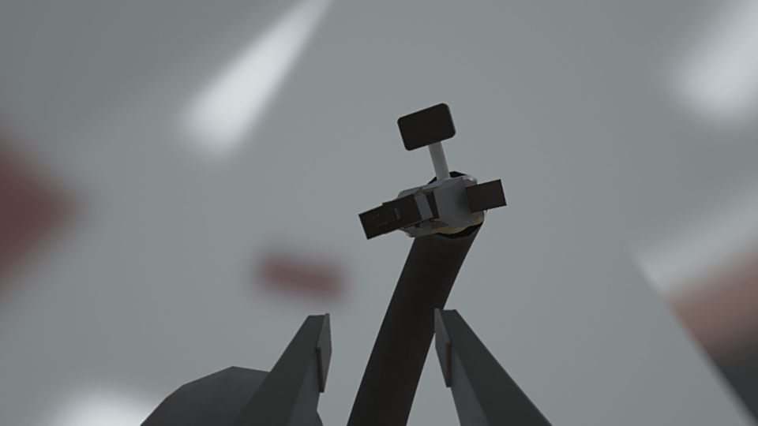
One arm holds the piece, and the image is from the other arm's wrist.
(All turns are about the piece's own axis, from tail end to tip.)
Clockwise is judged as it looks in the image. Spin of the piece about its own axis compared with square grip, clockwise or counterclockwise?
Counterclockwise
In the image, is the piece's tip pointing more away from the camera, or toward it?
Toward
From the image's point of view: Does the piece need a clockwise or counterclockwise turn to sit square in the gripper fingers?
Clockwise
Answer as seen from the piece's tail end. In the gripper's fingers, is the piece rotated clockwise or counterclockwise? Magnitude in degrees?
Clockwise, 8°
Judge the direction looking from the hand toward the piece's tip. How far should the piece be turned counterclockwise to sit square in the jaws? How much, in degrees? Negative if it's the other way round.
8
